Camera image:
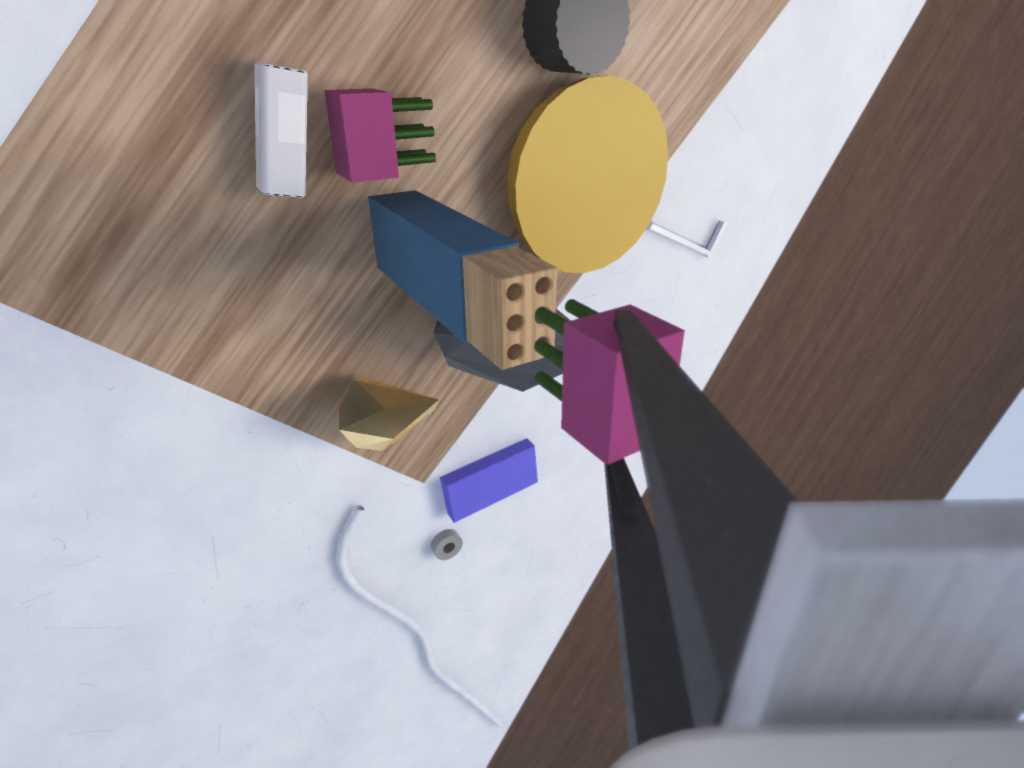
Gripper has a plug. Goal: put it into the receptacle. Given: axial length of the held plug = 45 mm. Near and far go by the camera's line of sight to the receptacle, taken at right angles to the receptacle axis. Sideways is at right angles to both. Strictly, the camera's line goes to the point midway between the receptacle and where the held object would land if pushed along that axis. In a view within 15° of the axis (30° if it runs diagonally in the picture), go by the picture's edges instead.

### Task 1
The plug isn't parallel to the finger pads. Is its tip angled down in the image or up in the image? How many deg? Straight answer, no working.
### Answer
down, 1°

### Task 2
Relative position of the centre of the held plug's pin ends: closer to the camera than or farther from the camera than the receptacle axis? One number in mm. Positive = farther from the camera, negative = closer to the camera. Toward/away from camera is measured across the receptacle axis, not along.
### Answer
-1.5

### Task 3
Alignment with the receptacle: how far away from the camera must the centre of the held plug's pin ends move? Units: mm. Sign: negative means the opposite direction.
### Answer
1.5

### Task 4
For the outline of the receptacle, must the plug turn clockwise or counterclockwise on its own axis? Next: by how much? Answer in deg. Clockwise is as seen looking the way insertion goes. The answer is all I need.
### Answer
0°

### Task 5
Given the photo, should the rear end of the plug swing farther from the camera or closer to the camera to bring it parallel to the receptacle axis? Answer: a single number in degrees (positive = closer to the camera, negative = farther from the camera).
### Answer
0

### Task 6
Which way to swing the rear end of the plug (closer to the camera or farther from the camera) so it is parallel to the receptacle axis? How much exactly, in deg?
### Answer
0°

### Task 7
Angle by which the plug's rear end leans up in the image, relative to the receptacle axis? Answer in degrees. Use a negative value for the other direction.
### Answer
1

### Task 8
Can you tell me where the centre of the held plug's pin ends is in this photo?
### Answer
[554, 341]

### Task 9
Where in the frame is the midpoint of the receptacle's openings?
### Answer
[529, 320]

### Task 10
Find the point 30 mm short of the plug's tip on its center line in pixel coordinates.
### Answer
[611, 377]

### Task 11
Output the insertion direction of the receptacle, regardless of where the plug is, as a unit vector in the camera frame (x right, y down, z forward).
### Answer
[-0.50, -0.44, 0.74]

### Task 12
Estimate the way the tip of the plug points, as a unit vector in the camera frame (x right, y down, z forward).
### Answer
[-0.52, -0.42, 0.74]

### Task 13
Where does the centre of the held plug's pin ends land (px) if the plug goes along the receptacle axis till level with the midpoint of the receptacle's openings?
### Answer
[524, 321]
